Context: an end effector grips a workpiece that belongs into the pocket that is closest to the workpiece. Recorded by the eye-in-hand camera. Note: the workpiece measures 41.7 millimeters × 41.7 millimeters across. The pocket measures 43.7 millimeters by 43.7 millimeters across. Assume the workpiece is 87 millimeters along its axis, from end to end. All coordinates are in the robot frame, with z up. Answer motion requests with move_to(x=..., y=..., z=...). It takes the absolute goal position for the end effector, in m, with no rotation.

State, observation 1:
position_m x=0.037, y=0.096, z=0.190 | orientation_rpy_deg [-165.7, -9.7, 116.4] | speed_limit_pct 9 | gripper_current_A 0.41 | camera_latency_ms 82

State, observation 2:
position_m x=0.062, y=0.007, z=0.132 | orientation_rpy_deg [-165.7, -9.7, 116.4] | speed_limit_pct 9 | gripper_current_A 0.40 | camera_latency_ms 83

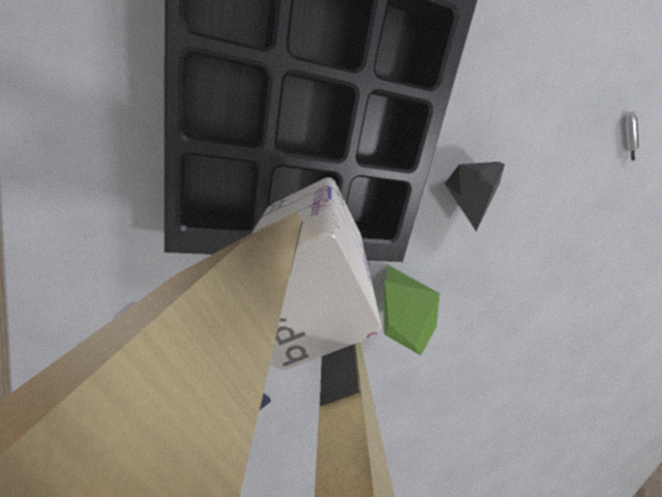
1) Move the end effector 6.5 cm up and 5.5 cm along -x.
move_to(x=0.007, y=0.007, z=0.197)
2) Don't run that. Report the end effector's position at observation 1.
x=0.037, y=0.096, z=0.190
